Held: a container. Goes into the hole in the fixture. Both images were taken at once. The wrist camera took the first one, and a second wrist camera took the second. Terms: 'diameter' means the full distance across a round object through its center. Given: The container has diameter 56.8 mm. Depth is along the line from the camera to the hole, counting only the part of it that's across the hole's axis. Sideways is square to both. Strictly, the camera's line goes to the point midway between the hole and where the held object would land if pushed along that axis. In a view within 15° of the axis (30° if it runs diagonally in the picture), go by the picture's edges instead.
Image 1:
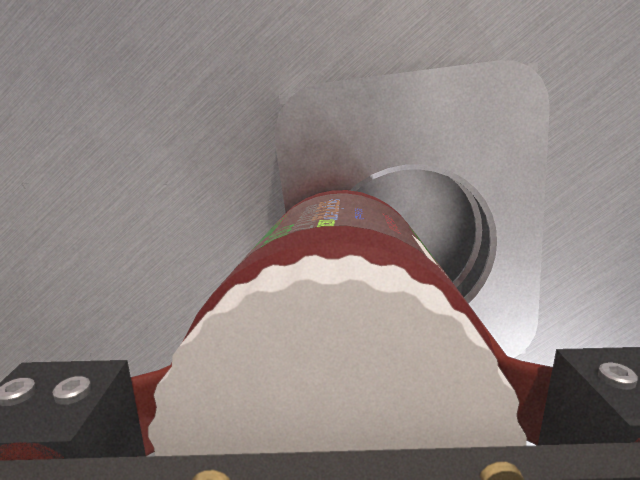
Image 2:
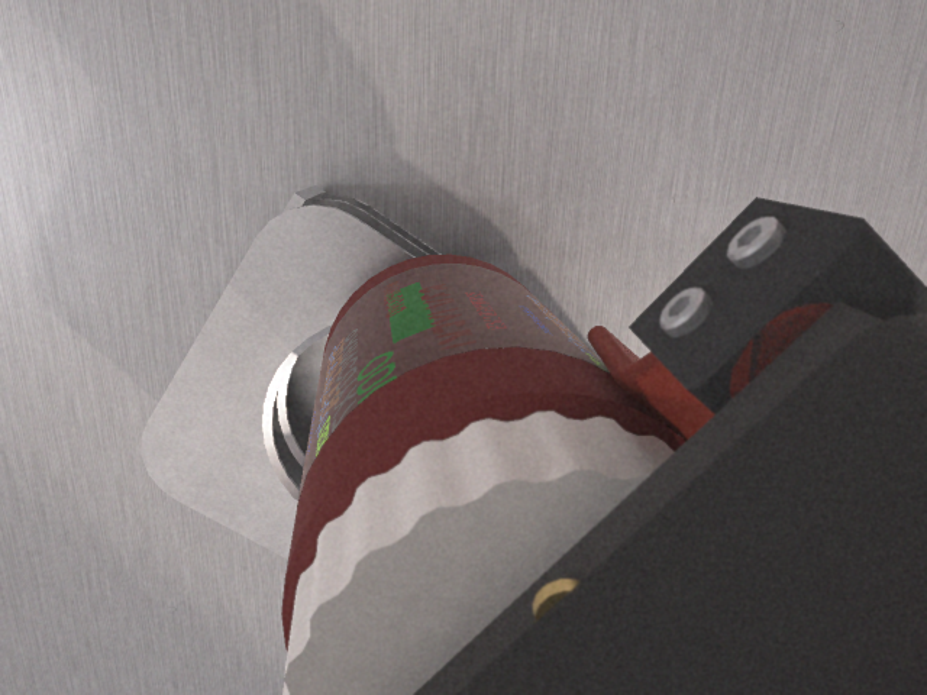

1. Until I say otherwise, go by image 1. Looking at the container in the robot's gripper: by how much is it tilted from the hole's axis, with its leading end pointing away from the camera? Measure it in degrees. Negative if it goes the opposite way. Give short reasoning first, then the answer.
Leading end at (341, 267)
50 mm back along its center line: (338, 324)
If it were straight, that would be at (355, 344)
The difference has a component of 22.9 px toward the camera
At about 3.52 px/mm, that's 22.9 / 3.52 = 6.5 mm
Its rear end leans asin(6.5 / 50) = 7° that way, so its leading end points away from the camera
Final answer: 7

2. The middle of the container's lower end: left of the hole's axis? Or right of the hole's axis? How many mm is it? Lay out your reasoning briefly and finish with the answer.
Leading end at (341, 267), hole at (408, 252)
Gap along the axis ≈ 5.8 mm
Pushed straight in, it lands at (340, 261)
Its miss has a component of 66.8 px left
Scale that way ≈ 2.67 px/mm
Offset = 66.8 / 2.67 = 25.0 mm
Final answer: 25.0 mm left

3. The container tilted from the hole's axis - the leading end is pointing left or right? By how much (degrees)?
2° right

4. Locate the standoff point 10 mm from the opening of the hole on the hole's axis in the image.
(414, 262)

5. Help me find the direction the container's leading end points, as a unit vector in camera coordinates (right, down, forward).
[0.06, -0.22, 0.97]

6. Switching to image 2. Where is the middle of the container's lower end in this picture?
(440, 366)

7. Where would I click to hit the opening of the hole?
(387, 433)

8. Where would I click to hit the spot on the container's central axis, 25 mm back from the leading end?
(454, 409)

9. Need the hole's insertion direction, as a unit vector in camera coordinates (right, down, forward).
[-0.02, -0.32, 0.95]

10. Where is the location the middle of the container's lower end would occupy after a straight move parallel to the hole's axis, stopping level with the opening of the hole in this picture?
(440, 358)

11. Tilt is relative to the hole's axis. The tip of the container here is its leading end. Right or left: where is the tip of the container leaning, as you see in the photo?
left

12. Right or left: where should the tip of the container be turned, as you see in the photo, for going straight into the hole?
right

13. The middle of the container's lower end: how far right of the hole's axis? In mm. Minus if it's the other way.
11.0
